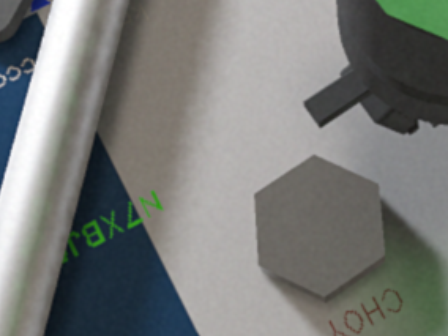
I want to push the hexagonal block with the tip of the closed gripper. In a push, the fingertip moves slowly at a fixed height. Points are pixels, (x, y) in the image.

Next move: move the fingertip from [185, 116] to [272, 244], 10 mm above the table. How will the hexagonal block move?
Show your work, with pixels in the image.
In the image, it goes mostly down.
The center of mass is at [319, 228].
The push's line passes left of the center of mass.
Pushing down, left of the center of mass, turns it counterclockwise.
Answer: It slides, and turns counterclockwise by about 30° (seen from above).
